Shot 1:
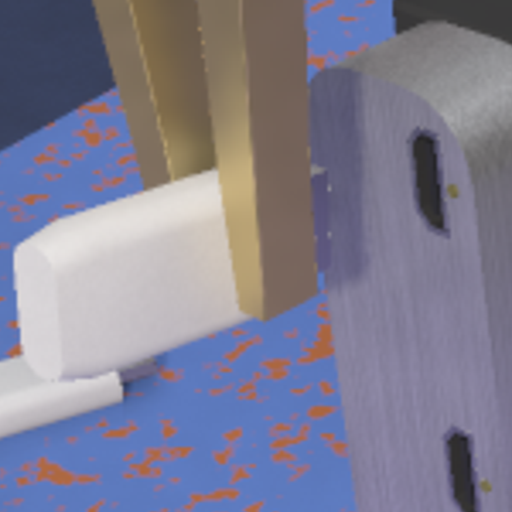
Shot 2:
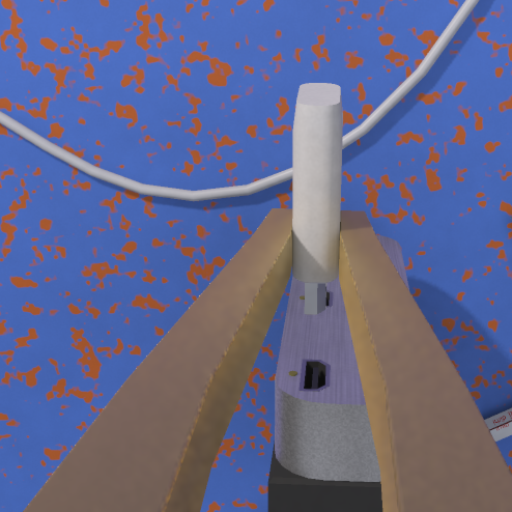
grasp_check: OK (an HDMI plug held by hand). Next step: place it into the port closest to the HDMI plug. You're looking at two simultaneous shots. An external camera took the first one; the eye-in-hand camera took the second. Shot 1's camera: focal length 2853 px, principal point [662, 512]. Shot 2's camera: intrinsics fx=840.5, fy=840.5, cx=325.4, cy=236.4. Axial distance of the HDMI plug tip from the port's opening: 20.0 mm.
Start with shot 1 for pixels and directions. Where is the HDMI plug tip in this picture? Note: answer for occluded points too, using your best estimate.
[319, 214]
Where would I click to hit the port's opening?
[427, 180]
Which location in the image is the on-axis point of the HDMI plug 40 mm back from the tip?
[80, 298]
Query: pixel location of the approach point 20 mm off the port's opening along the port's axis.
[321, 234]
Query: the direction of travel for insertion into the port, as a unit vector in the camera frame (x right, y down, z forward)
[0.67, -0.43, 0.60]
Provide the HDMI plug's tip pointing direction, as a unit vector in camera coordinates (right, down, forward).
[0.67, -0.33, 0.66]
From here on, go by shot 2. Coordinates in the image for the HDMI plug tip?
[316, 299]
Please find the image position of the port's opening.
[315, 375]
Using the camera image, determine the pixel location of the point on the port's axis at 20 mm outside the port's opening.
[317, 294]
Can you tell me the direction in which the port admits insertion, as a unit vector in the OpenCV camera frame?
[-0.03, 0.95, 0.30]
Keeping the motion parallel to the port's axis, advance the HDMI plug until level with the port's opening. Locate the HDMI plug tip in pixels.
[314, 381]
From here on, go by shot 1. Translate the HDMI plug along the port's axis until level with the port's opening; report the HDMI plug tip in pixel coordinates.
[426, 161]
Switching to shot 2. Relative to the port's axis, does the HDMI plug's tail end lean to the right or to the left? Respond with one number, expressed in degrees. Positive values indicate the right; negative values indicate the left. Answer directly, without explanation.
0
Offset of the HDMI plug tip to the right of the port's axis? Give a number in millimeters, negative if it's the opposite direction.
0
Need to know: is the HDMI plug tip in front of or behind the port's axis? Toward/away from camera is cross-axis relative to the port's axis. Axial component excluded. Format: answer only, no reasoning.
in front
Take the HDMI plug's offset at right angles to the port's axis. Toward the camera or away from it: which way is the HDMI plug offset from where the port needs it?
Toward
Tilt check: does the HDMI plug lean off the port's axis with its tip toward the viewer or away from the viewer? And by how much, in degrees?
away, 7°
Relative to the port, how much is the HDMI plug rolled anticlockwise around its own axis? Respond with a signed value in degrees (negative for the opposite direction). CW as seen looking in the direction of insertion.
0
